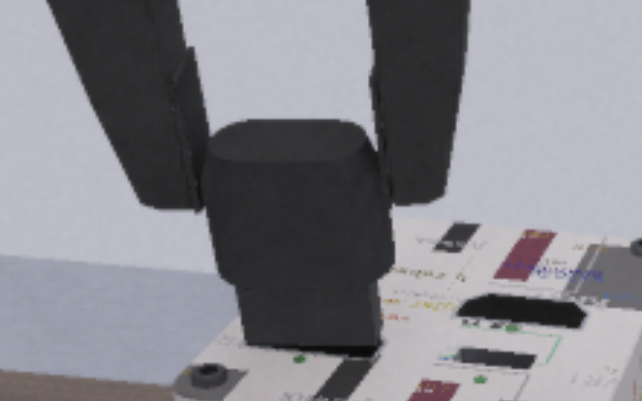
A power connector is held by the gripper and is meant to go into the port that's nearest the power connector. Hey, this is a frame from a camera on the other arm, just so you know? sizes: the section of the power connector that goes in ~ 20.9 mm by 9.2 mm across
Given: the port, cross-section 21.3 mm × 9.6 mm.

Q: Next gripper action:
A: Tilt the power connector's tail end 4.3° right and 9.6° farther from the camera, pivoting on its leading end. Twist it 8.6° clockwise, as seen from its tail end. Then guide it straight in.

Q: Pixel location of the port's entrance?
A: (318, 338)

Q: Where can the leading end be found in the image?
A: (317, 328)

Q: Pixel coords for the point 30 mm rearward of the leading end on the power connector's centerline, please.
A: (292, 168)

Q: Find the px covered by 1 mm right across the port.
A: 6.4

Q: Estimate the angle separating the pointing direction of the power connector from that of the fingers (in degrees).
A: 0.0°

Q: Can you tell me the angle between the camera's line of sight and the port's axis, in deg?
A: 63.2°

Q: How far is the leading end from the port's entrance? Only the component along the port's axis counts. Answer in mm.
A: 1.8 mm

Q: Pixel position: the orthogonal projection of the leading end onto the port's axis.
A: (318, 328)

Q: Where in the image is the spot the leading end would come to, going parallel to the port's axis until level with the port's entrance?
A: (318, 338)

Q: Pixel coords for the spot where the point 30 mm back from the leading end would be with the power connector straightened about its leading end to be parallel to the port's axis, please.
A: (306, 152)

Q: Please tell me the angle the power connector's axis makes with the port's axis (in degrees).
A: 10.5°
